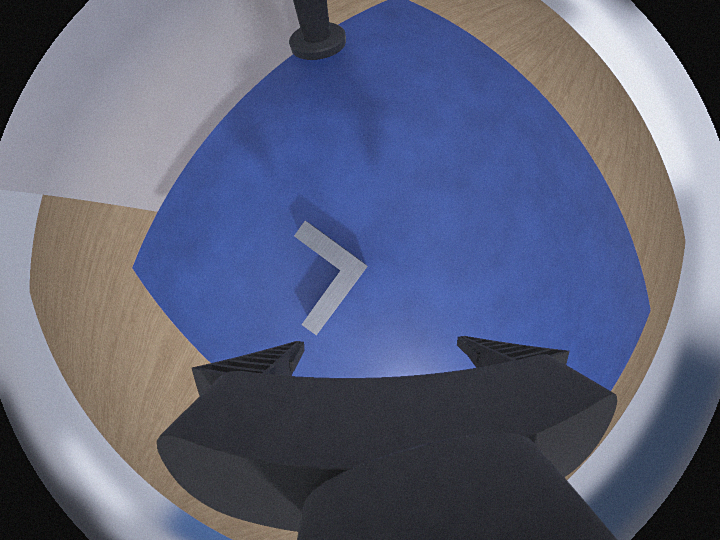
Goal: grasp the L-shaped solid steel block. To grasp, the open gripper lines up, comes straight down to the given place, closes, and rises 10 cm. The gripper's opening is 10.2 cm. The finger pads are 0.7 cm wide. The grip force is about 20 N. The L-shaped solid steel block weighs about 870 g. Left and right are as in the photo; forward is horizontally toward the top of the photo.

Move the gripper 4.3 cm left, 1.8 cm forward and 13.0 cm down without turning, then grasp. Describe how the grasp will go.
It swings in the fingers, since they grip too far from its center of mass.

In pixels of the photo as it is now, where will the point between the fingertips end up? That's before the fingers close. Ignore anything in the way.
(334, 288)

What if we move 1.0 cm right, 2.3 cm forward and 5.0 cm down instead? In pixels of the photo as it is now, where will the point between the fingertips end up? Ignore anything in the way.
(388, 295)

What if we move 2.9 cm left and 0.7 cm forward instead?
(338, 335)

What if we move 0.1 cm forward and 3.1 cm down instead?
(378, 329)

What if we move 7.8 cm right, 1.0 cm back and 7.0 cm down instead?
(453, 323)

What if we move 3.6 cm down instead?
(378, 328)

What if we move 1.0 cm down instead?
(381, 340)

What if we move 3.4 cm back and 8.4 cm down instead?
(373, 344)

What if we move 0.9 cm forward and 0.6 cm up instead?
(384, 336)
